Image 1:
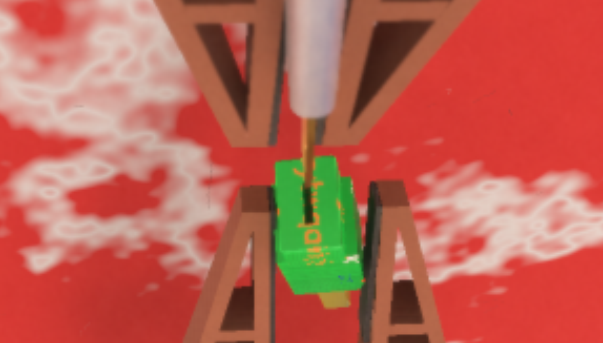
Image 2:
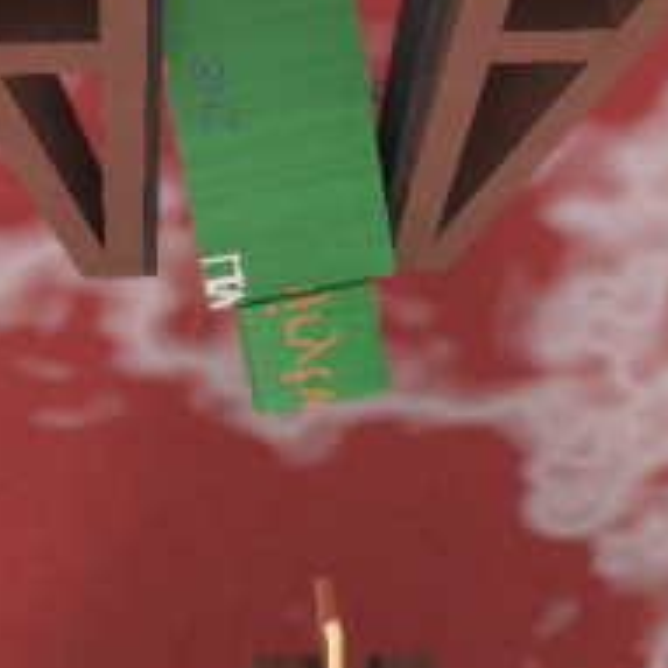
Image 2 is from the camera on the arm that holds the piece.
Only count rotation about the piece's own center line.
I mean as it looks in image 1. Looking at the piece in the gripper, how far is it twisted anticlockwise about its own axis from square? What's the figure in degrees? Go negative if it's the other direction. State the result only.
0
